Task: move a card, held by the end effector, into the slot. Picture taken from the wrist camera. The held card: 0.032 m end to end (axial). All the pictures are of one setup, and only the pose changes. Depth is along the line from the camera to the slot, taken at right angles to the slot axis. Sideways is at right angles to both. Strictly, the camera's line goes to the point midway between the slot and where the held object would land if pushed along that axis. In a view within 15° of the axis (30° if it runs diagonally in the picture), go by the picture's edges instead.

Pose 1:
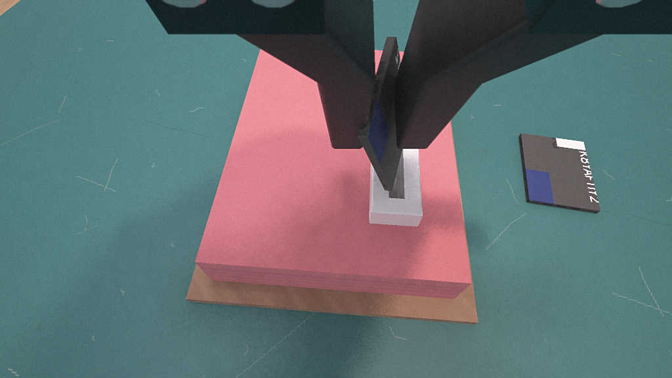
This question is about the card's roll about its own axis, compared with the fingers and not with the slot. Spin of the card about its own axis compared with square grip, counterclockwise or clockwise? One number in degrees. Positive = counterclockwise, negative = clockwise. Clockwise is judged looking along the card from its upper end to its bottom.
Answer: -17
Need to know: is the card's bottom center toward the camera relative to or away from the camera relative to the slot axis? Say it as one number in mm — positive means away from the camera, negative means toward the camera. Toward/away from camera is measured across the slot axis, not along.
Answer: 0.2
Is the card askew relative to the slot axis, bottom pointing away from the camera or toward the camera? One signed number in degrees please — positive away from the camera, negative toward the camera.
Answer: 17
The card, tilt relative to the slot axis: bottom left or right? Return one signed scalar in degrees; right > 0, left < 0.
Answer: 13
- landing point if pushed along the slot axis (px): [396, 160]
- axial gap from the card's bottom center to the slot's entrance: 3.7 mm

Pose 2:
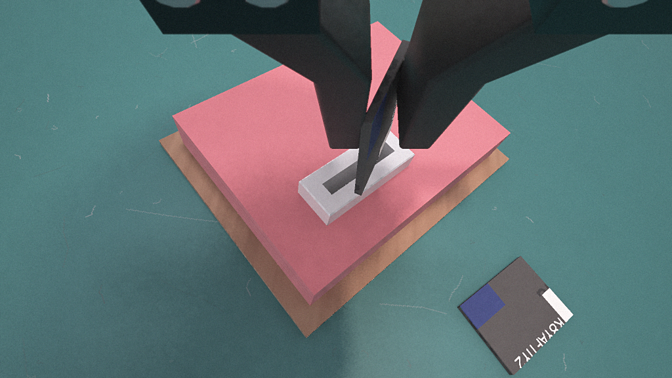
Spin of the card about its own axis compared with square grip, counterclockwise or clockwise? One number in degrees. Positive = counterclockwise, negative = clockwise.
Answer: -24
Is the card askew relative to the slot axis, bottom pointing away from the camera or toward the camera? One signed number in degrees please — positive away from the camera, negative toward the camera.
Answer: 6
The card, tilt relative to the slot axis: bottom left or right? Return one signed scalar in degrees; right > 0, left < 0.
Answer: 6
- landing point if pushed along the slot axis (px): [369, 170]
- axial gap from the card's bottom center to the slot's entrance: 5.4 mm

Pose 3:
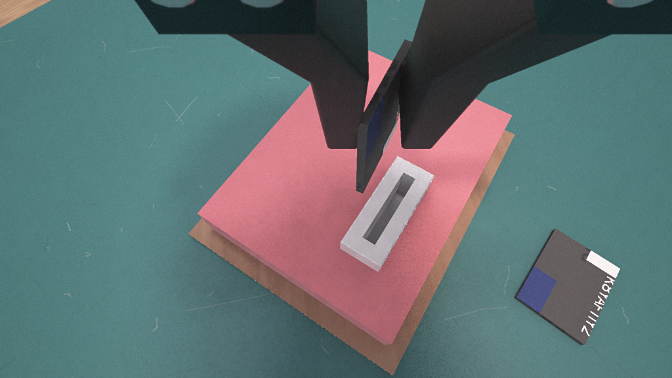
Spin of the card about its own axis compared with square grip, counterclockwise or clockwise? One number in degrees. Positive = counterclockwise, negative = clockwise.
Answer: -26
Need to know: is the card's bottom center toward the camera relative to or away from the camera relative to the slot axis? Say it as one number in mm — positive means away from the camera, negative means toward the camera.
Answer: 7.8
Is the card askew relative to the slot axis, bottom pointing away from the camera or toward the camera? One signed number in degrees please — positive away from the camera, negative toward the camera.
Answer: 2
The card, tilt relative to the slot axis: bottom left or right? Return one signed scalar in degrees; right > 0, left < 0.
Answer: 2
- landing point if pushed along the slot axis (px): [372, 179]
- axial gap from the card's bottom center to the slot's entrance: 13.4 mm

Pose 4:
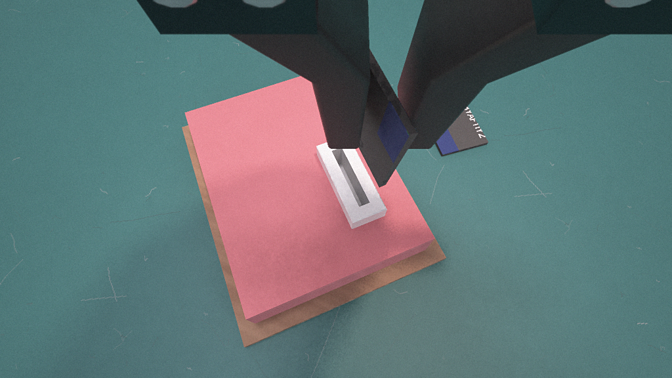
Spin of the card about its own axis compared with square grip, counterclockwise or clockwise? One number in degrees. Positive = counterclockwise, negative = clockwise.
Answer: 25
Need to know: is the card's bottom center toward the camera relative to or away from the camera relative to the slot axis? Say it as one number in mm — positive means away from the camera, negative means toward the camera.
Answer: -8.2
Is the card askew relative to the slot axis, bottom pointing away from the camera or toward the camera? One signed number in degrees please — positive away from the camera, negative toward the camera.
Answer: 8
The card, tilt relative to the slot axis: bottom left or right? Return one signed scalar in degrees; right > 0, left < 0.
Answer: -4
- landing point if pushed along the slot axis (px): [357, 196]
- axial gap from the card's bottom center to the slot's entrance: 31.3 mm

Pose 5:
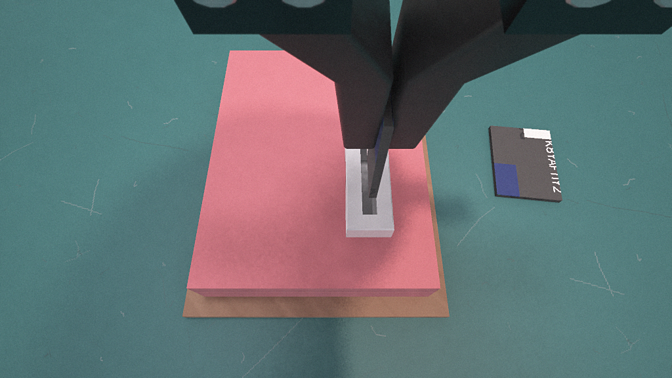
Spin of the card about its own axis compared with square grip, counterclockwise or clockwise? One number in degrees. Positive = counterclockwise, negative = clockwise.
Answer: 0
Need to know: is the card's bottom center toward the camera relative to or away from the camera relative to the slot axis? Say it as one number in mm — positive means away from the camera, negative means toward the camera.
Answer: 0.0
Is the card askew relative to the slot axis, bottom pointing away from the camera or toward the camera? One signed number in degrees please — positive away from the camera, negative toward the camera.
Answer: 0
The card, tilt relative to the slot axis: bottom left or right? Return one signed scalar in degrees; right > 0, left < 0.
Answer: 0
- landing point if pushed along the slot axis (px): [368, 175]
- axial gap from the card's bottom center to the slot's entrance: 9.2 mm

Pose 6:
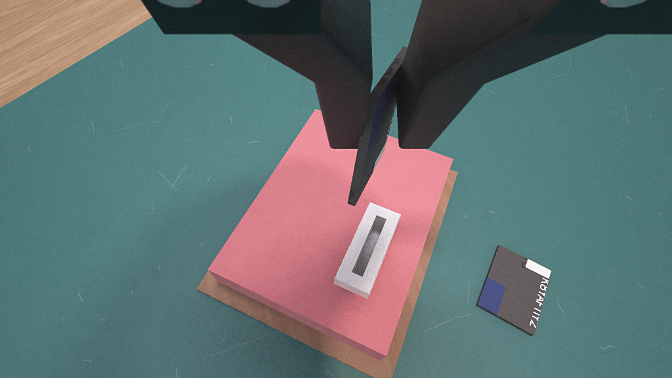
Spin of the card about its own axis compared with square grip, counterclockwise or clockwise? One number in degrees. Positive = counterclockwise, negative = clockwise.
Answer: -24
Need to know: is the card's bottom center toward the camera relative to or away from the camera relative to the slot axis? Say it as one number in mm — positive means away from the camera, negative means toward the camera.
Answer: 0.0
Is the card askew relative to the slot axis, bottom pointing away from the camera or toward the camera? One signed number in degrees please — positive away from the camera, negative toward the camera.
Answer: -10
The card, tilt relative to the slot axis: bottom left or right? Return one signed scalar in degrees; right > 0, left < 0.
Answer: 0
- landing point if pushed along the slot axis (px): [353, 239]
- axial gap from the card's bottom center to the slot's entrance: 44.2 mm

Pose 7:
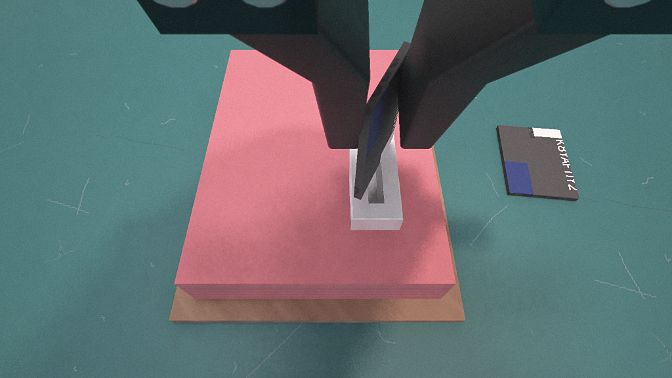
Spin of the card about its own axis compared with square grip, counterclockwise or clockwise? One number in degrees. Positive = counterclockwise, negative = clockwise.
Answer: -26
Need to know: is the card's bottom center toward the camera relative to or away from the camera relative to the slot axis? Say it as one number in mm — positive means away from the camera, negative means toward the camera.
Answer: -1.9
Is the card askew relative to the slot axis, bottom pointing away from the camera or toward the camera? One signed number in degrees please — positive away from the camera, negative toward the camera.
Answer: 0
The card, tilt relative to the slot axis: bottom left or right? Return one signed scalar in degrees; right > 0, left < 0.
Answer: 0
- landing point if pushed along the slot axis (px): [373, 169]
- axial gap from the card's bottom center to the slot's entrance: 1.8 mm

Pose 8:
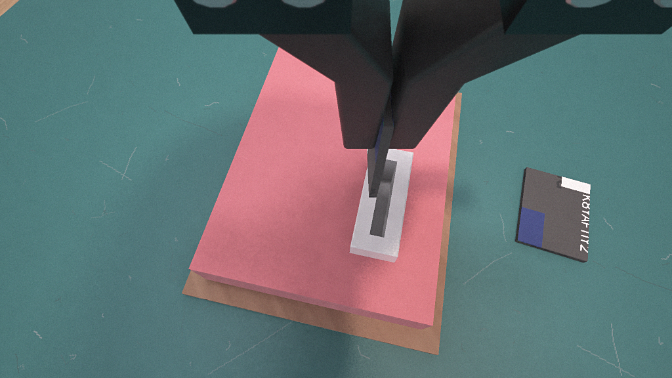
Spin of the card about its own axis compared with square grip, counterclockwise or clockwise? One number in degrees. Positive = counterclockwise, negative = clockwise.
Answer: 0
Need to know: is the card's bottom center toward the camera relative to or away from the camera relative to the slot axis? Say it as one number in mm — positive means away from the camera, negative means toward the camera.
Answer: 5.1
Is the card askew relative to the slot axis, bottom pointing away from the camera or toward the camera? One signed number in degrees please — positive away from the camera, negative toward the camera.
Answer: 0
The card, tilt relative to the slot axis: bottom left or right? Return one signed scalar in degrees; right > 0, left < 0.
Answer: 0
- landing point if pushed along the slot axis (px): [367, 177]
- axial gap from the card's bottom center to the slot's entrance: 10.7 mm
